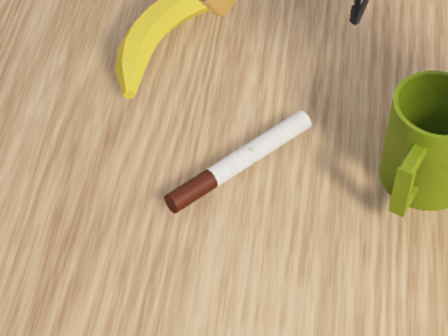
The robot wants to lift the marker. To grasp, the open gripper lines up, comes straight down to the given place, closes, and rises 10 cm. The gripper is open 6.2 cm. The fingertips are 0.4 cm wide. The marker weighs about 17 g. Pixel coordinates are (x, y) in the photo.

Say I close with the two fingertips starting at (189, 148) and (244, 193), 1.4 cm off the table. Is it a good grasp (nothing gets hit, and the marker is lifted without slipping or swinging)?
No.
